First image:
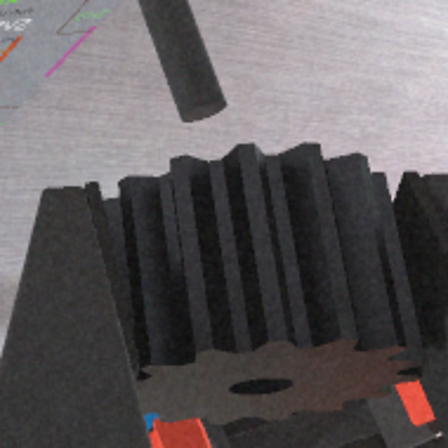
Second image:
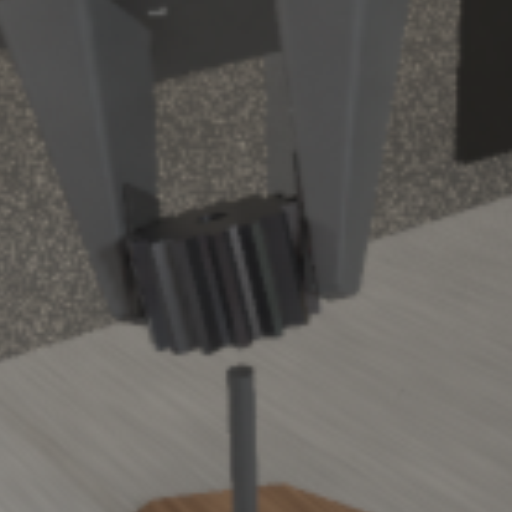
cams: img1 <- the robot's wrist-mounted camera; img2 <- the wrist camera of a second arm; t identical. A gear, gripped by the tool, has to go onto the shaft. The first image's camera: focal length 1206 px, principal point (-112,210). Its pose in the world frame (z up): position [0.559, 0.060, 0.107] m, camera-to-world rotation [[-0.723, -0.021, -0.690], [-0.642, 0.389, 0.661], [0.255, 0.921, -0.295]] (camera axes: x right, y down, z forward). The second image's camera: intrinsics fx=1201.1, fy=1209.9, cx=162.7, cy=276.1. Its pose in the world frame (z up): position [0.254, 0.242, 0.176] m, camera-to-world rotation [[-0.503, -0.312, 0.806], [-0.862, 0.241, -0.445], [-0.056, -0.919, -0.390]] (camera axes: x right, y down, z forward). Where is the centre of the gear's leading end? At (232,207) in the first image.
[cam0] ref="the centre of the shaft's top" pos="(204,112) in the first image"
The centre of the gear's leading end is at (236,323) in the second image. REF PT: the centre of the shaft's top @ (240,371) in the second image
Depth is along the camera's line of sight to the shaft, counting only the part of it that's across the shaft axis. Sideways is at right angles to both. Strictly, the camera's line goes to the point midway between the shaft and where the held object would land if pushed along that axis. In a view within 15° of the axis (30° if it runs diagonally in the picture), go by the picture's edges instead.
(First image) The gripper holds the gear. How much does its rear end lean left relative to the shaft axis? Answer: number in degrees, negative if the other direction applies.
10.0

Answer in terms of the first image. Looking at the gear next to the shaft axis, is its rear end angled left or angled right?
left

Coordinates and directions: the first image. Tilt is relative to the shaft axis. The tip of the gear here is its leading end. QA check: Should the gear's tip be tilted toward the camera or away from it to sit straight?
The tip should be tilted 10.4° toward the camera.

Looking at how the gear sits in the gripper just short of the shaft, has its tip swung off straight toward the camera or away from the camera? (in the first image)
Its tip has swung 10.4° away from the camera.

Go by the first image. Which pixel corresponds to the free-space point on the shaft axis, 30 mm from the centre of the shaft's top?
(294,355)

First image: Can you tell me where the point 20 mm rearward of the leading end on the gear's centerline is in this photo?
(258,373)

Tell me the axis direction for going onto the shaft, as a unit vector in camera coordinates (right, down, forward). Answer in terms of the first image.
[-0.25, -0.92, 0.30]

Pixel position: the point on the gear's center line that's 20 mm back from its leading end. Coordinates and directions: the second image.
(213,225)

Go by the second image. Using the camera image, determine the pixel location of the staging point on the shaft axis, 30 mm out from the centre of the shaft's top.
(235,230)

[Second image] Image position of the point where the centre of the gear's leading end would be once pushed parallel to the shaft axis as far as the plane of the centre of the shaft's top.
(238,376)

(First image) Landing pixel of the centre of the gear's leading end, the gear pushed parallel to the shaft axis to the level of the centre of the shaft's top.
(200,119)

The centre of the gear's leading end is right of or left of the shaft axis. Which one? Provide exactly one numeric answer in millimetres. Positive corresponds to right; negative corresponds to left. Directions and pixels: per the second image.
-0.5
